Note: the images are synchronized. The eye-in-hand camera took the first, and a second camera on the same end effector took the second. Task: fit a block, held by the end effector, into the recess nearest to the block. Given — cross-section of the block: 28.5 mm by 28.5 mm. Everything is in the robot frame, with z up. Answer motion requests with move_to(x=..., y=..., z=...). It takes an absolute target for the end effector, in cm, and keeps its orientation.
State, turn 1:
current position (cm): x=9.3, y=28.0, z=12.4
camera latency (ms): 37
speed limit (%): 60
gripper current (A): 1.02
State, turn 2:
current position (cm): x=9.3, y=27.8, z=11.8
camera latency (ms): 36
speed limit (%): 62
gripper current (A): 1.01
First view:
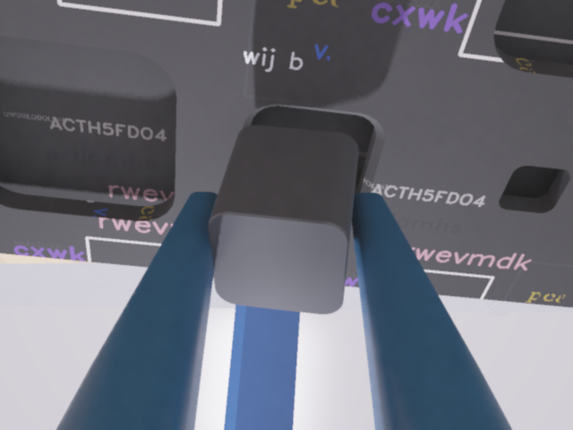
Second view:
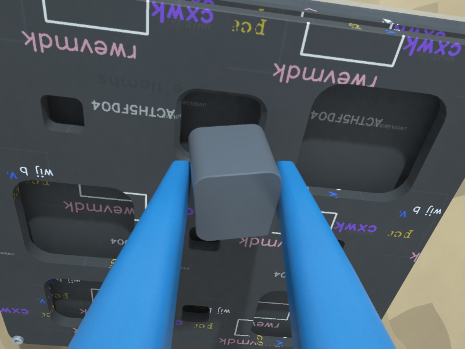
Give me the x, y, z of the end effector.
x=9.3, y=27.8, z=11.8
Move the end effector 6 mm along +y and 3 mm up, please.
move_to(x=9.3, y=28.4, z=12.1)
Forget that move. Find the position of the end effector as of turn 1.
x=9.3, y=28.0, z=12.4
